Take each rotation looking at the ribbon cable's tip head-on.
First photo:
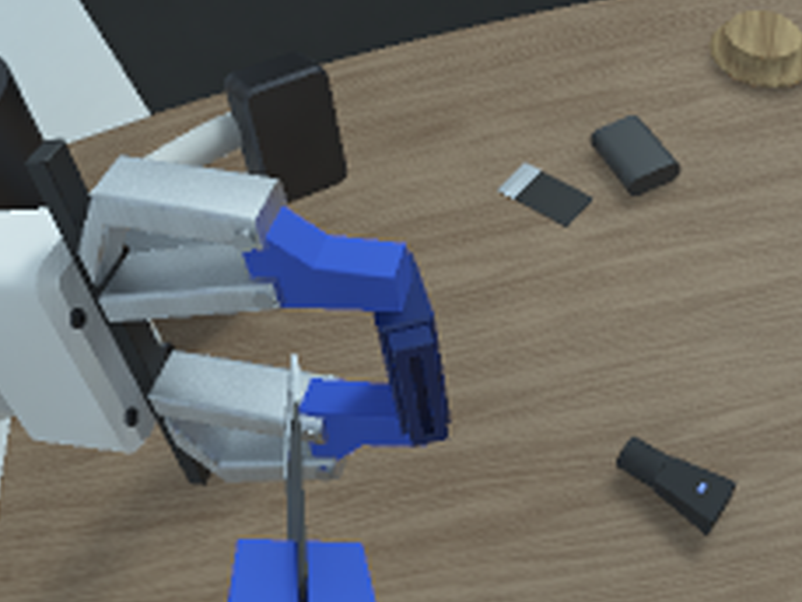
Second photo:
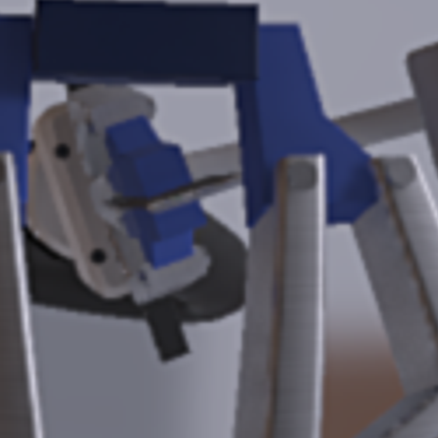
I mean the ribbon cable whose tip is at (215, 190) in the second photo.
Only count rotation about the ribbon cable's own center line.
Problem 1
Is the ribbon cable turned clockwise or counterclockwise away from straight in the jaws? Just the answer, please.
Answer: clockwise
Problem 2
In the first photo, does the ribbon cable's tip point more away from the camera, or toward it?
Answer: away
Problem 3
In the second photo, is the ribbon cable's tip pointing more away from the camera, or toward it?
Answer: toward
